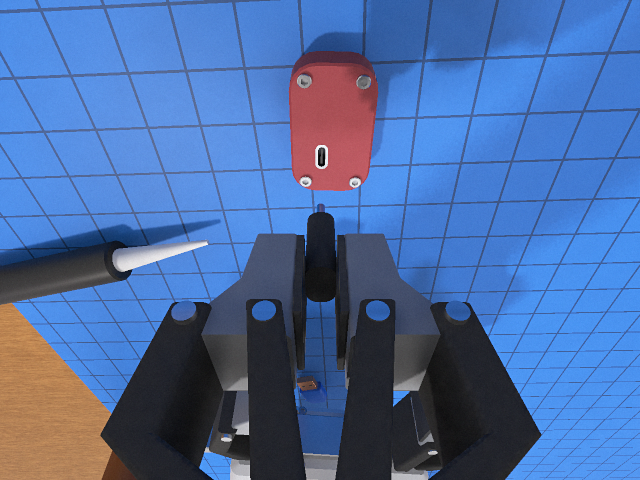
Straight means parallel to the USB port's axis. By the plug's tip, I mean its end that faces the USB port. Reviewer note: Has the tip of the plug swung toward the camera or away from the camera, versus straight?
The tip has swung 3° away from the camera.
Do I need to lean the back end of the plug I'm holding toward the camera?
No.
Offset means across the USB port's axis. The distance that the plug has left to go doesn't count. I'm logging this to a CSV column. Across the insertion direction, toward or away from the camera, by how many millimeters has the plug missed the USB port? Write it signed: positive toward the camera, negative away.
3.0
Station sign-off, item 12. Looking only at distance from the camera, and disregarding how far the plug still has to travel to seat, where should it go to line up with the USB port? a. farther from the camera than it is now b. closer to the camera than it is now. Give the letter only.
a
